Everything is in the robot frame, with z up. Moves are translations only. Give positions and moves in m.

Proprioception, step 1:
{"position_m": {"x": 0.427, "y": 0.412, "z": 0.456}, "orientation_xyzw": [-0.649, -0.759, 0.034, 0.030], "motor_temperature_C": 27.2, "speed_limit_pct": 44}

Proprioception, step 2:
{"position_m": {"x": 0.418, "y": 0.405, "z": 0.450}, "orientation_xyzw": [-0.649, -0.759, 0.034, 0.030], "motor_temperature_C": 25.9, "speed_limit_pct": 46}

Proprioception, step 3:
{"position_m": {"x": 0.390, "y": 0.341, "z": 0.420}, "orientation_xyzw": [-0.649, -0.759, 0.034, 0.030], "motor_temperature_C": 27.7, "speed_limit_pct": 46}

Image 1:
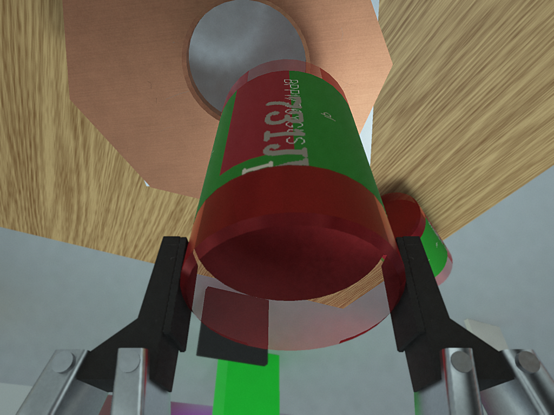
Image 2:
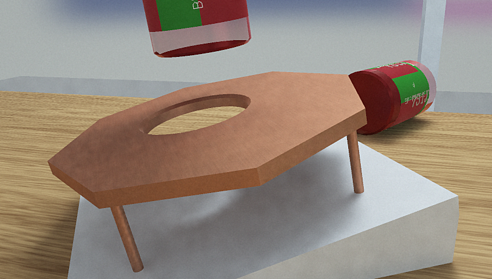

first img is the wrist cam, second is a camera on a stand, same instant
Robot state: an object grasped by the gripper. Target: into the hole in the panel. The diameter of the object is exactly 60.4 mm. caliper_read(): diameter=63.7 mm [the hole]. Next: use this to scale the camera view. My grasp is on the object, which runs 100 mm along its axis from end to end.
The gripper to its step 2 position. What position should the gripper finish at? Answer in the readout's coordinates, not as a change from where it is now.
{"x": 0.418, "y": 0.405, "z": 0.450}
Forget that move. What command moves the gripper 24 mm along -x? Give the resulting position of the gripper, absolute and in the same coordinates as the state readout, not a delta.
{"x": 0.366, "y": 0.341, "z": 0.420}
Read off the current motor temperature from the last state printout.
27.7 C
